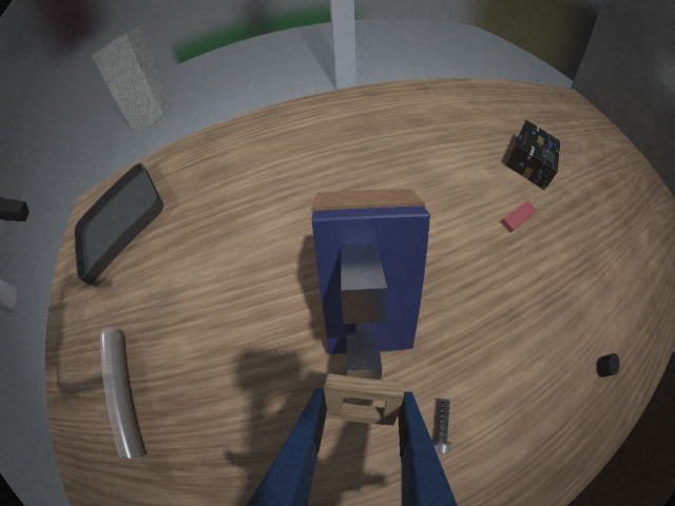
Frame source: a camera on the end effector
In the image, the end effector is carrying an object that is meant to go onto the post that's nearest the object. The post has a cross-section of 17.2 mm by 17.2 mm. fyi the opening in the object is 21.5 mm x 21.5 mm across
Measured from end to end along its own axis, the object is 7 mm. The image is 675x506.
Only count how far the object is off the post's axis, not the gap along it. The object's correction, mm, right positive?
0.8 mm
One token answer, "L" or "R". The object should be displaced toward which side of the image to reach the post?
R
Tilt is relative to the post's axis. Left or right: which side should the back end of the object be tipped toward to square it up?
Right
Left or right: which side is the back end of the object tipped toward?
Left
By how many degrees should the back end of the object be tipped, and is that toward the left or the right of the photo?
11°, toward the right.
